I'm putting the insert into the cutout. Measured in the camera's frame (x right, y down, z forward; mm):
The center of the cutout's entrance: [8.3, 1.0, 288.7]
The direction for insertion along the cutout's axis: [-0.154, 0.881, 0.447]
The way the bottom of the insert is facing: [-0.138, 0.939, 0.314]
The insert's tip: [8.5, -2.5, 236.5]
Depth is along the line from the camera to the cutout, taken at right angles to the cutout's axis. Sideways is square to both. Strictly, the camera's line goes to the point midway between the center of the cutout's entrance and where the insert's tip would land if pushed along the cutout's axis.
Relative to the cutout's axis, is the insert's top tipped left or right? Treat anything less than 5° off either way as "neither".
neither
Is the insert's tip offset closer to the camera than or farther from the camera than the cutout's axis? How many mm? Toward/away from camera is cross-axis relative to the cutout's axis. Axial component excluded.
45.1 mm closer
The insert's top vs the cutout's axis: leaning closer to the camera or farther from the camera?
Farther
